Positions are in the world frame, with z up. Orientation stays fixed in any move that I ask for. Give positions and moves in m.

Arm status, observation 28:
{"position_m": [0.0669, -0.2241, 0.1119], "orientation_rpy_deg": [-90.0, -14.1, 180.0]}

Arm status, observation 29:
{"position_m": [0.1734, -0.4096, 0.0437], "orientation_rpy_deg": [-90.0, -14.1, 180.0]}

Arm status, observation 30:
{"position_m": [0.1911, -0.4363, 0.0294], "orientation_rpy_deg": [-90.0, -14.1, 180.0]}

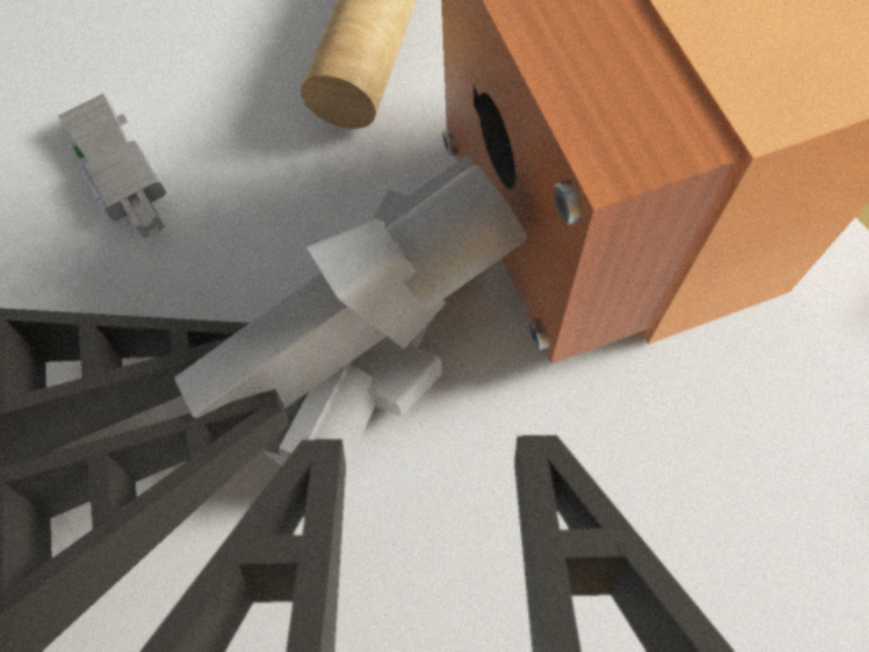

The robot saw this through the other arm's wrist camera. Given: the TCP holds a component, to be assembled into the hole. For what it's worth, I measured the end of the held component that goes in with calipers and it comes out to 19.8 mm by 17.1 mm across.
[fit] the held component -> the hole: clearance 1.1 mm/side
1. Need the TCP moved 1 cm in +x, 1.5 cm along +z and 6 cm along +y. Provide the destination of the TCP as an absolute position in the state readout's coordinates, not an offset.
[0.2011, -0.3763, 0.0444]
